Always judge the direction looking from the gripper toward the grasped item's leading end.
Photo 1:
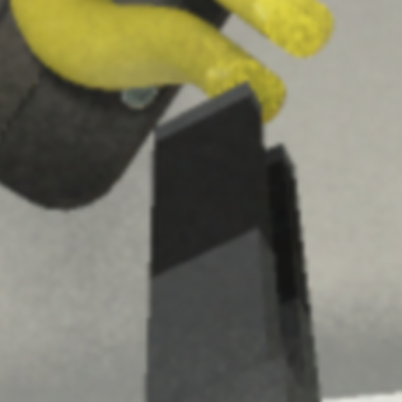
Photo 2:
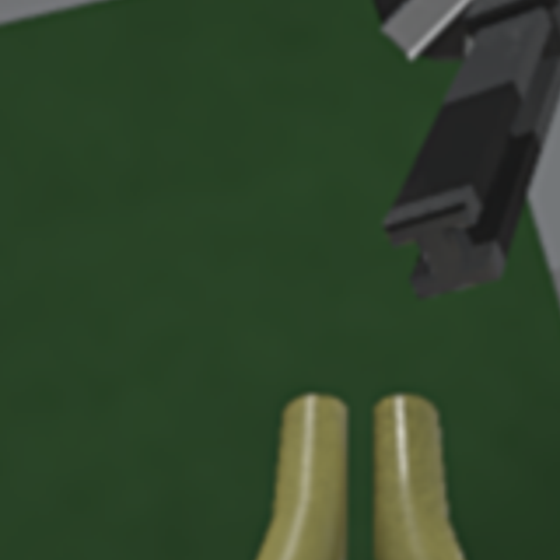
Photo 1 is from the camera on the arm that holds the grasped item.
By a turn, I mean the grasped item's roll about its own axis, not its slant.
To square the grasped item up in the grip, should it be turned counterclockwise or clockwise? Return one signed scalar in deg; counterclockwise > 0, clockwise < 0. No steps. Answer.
-23

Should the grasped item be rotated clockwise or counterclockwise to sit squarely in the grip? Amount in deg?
Clockwise, 23°
